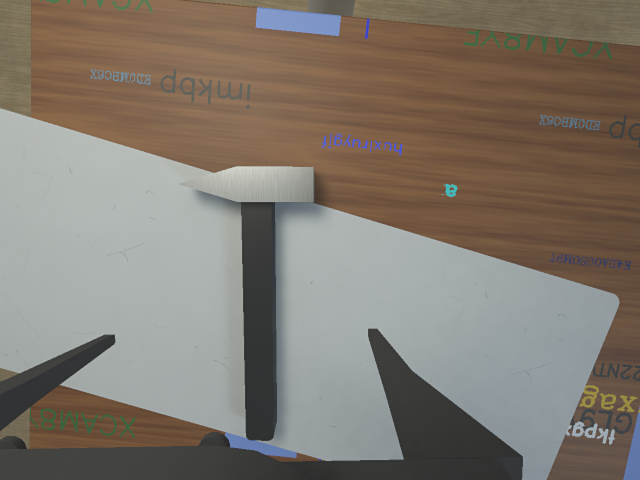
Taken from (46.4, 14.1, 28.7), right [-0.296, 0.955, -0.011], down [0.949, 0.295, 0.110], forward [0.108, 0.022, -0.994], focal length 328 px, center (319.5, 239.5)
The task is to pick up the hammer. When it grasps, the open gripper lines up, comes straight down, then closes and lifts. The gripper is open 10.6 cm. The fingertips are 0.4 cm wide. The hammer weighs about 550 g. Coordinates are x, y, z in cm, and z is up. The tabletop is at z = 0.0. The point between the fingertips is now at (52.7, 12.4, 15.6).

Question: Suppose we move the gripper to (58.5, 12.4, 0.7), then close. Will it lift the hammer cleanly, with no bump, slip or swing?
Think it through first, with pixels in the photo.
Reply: Open fingertips: (205, 329) and (324, 327)
Their height above the table: 0.7 cm
Way in: clear.
The fingers overlap it by 1.3 cm from their tips.
Width at the pads: 2.4 cm
Once gripped, the pads press on it head-on.
Weight: about 550 g
Center of mass: (261, 201), 11.2 cm horizontally from the middle of where it's gripped
That's more twist than the pads can resist.
Answer: No
